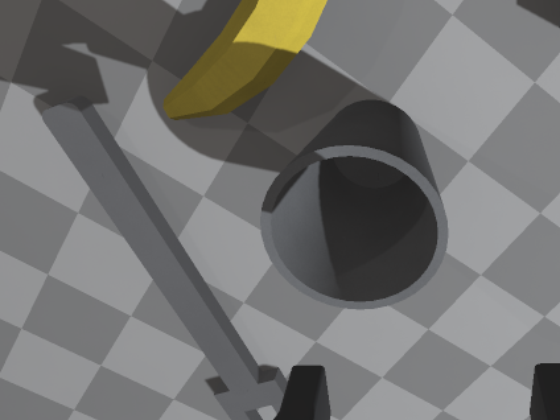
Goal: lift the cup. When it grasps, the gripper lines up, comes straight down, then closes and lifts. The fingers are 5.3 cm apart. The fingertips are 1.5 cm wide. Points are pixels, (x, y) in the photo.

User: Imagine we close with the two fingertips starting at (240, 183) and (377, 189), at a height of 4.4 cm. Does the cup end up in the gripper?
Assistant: Yes.
